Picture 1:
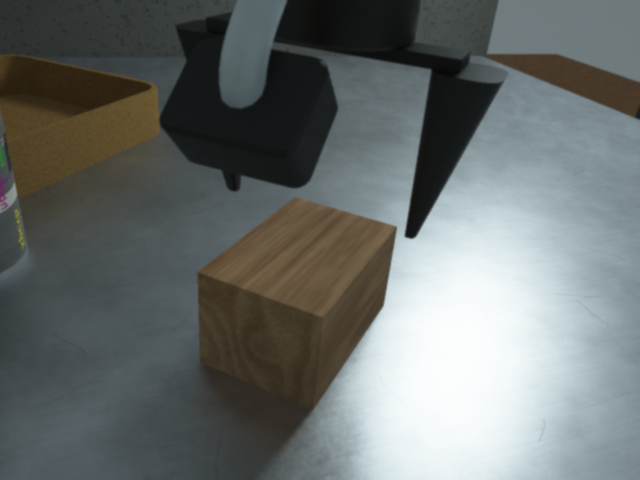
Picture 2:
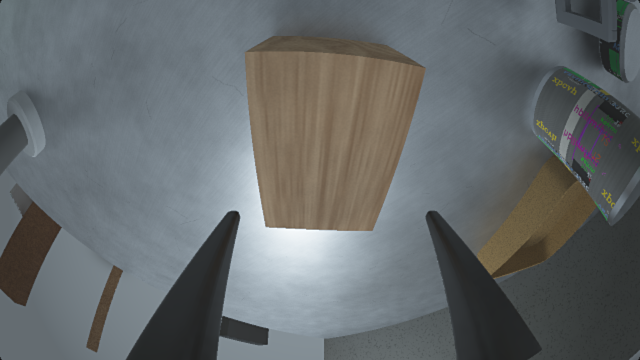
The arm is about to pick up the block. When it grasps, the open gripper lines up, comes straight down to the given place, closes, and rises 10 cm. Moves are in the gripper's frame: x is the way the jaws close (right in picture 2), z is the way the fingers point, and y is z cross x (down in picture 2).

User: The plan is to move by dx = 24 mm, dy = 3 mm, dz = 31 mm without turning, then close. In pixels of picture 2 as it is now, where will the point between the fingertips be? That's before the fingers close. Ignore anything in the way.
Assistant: (373, 179)

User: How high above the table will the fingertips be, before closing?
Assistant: 30 mm

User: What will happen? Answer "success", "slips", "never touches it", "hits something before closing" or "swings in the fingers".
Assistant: hits something before closing
